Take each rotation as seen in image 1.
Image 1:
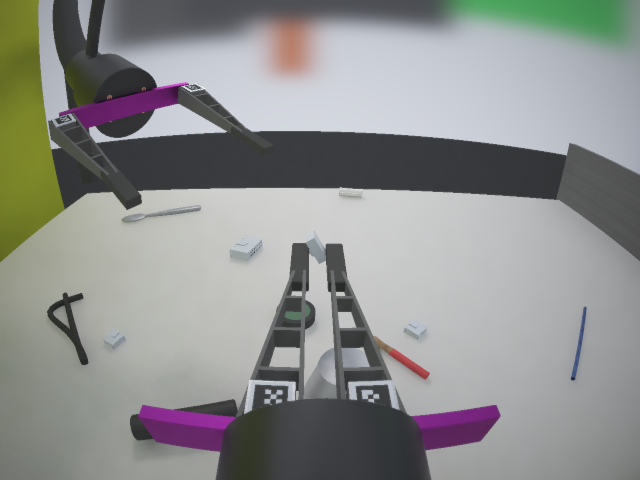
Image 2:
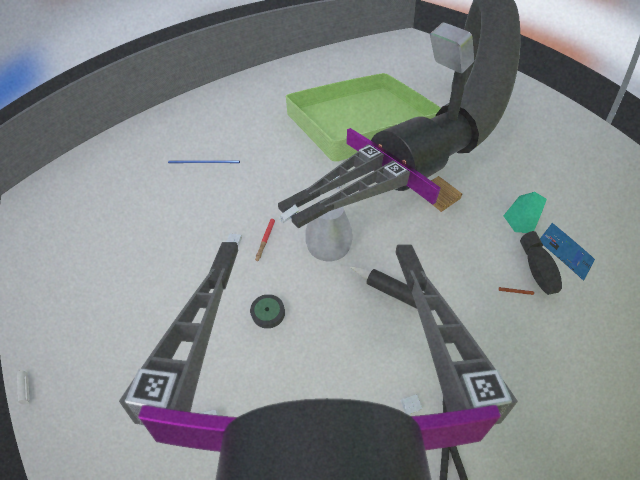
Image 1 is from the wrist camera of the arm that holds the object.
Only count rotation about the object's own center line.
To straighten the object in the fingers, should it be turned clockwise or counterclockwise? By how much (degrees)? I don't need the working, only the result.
clockwise, 31°
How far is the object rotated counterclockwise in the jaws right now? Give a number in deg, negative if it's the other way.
+31
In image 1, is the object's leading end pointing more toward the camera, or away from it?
away
